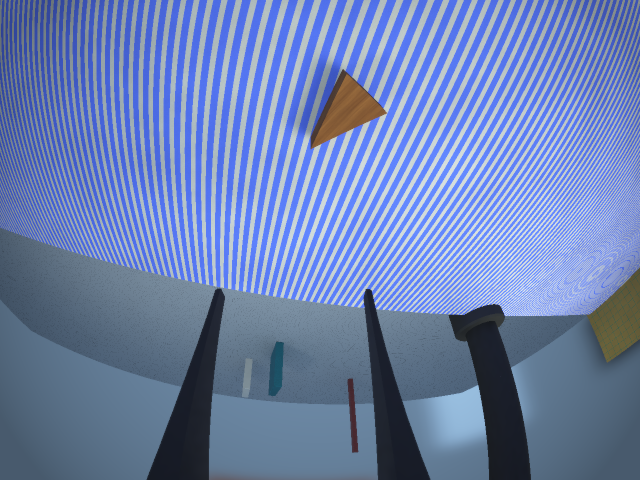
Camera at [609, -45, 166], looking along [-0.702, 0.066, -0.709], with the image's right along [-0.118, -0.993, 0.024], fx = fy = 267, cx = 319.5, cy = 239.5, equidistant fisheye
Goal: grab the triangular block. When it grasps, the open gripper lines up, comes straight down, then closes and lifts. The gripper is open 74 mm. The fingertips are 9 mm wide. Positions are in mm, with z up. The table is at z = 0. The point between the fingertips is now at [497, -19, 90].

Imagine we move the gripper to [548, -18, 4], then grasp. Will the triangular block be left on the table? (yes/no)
yes
